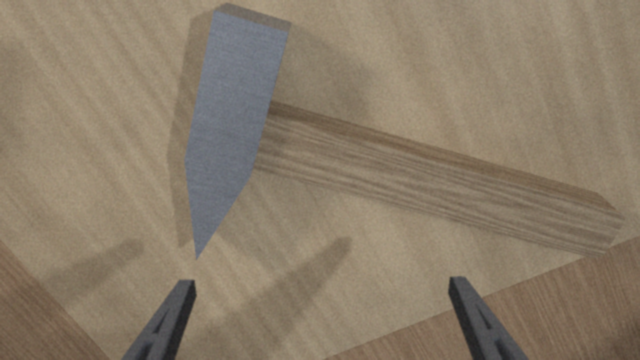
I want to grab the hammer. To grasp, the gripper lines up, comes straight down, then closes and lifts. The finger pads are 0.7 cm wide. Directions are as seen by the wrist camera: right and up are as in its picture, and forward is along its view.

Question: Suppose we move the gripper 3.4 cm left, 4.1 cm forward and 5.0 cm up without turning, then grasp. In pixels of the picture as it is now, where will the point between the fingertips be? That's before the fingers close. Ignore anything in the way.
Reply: (239, 142)

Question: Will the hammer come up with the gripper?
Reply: No.
